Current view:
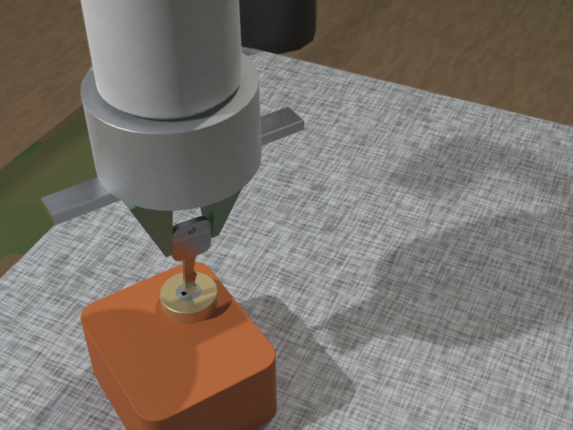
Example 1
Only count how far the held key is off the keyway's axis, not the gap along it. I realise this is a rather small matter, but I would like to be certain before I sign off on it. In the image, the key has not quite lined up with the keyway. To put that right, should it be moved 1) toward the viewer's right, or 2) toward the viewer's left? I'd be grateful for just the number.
2
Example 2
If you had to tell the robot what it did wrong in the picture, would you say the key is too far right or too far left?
I'd say it's too far right.
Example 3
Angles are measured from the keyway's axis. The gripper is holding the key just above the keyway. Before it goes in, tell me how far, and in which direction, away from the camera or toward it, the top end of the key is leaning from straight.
2.0 degrees, away from the camera
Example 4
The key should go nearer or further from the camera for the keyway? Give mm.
Further, 3.0 mm.
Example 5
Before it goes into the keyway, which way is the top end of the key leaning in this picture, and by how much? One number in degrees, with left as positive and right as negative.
-4.5°
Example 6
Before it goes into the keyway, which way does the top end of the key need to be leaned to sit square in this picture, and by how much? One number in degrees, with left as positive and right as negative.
4.5°
